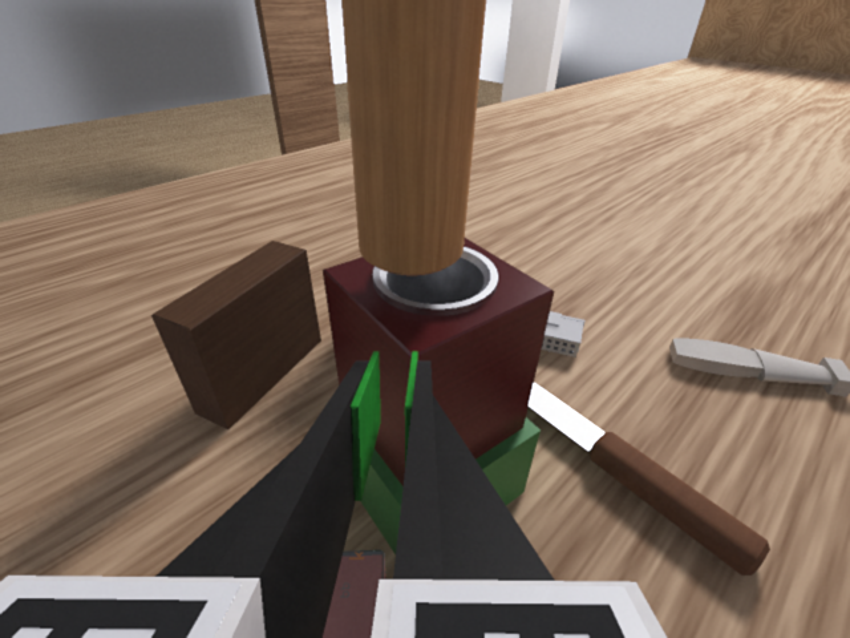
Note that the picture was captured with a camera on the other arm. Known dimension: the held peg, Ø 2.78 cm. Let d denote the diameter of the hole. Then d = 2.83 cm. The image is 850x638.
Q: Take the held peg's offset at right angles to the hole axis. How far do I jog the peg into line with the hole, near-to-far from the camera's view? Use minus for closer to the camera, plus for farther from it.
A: +3 mm

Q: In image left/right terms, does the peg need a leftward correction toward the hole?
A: No

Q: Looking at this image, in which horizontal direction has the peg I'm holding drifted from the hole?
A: To the left.
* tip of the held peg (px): [411, 249]
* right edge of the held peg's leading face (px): [457, 251]
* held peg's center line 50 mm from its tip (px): [413, 29]
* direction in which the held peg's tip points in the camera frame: [-0.03, 0.78, 0.63]
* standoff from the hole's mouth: 9 mm
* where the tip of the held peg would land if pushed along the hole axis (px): [411, 277]
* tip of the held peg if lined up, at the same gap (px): [436, 244]
